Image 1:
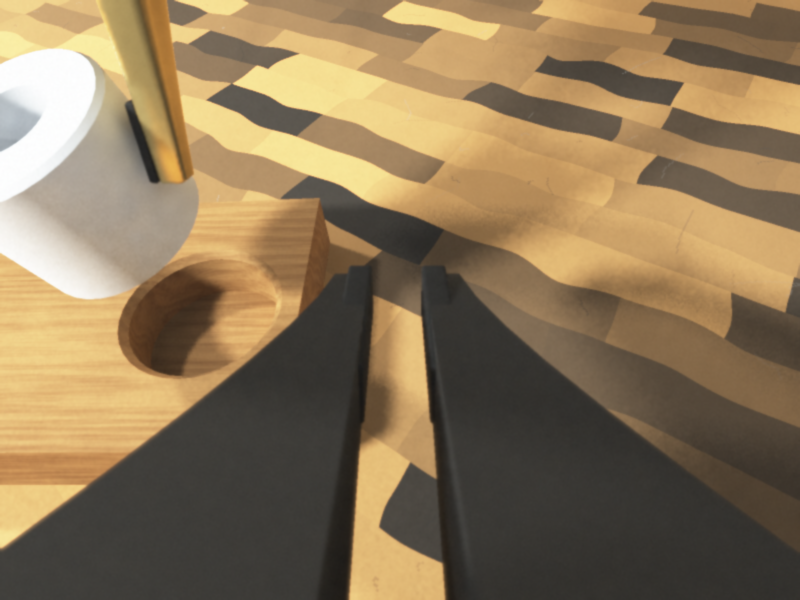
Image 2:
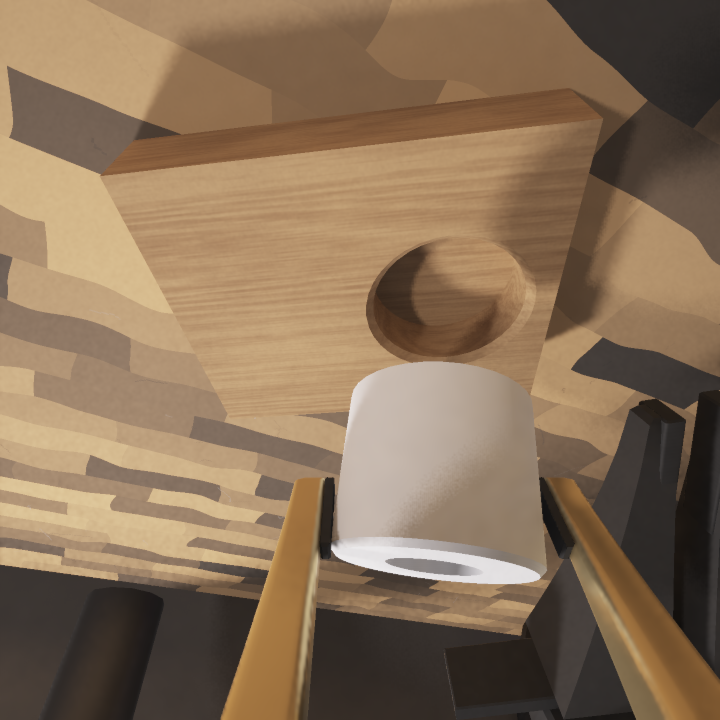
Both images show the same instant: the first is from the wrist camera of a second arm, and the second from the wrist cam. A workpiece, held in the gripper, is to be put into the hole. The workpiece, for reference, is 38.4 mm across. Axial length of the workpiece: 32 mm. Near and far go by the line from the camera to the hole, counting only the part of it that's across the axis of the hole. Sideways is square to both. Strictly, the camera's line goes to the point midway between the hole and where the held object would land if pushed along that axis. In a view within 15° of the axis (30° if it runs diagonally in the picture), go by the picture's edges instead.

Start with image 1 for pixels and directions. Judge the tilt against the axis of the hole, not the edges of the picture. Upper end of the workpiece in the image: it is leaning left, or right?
left
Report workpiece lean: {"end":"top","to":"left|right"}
{"end":"top","to":"left"}
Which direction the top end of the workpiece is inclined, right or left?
It is inclined to the left.
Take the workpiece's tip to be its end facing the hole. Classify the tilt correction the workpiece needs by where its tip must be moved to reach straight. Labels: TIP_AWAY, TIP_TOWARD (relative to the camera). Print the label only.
TIP_TOWARD
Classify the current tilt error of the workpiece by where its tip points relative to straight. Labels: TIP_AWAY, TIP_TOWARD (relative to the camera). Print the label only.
TIP_AWAY
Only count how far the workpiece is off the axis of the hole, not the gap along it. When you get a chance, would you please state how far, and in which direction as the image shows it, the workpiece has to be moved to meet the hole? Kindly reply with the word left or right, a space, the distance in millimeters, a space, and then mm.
right 5.8 mm
